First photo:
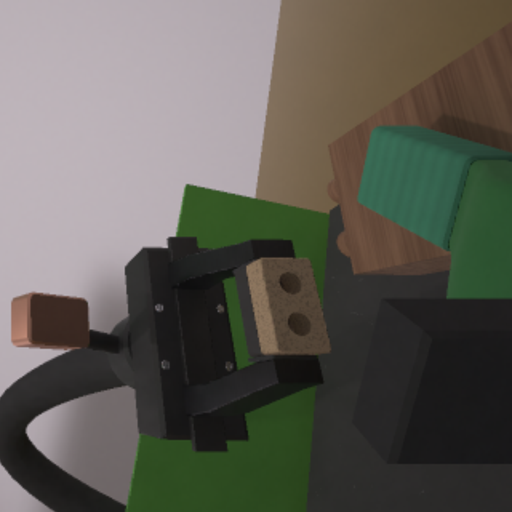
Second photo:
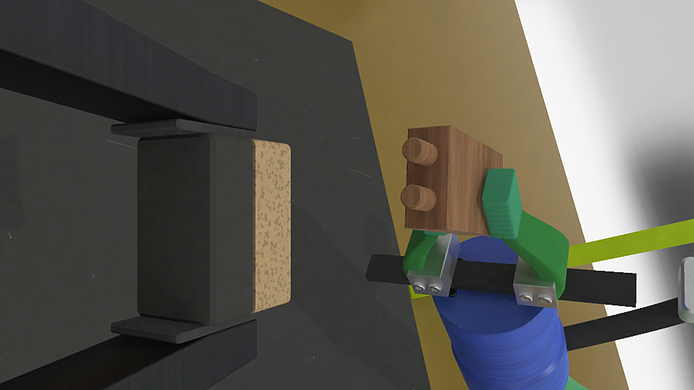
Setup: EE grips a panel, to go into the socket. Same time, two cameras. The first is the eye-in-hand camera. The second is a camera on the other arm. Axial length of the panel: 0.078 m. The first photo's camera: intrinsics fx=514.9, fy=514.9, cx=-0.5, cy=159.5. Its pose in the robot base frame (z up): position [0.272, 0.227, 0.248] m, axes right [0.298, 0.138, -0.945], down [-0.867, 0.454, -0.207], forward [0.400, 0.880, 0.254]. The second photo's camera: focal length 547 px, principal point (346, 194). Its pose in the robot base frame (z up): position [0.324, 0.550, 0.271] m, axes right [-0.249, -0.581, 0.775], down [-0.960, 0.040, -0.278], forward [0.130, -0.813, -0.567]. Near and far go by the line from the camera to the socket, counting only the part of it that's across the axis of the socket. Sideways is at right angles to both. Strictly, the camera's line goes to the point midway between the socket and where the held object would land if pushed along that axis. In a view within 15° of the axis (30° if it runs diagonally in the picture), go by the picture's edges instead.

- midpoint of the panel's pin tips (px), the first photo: (345, 217)
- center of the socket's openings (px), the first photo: (294, 303)
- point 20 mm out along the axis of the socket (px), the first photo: (322, 294)
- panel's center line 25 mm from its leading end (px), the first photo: (399, 196)
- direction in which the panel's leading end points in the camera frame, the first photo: [0.08, 0.33, 0.94]
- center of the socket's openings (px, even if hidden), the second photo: (254, 222)
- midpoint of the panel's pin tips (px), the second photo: (411, 172)
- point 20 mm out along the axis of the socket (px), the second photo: (299, 219)
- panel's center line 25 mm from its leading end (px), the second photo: (439, 181)
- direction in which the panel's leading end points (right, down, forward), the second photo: [-0.53, -0.10, -0.84]
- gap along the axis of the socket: 65.7 mm
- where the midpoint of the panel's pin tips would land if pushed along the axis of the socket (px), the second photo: (309, 162)
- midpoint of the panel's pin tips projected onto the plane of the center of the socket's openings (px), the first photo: (249, 267)
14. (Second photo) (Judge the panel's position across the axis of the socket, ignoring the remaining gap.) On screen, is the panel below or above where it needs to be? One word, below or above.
above
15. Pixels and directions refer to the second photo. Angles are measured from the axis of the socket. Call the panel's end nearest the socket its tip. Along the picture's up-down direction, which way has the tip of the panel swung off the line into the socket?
Upward
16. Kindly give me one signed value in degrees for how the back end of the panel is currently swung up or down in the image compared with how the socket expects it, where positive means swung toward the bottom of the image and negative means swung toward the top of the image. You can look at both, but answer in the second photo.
+6°
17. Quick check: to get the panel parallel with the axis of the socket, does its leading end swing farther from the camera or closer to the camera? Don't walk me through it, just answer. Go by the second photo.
closer
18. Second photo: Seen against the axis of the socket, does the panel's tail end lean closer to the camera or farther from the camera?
closer
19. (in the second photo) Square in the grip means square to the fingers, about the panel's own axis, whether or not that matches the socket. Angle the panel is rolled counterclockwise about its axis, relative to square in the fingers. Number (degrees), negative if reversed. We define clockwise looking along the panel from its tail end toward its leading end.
-1
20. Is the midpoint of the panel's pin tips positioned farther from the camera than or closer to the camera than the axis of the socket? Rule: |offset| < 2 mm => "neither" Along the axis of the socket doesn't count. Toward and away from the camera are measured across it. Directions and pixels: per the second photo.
closer
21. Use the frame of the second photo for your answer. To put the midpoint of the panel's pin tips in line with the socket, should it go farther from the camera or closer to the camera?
farther
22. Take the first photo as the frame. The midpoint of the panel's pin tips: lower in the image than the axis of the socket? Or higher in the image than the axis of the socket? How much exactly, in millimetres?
19.1 mm higher
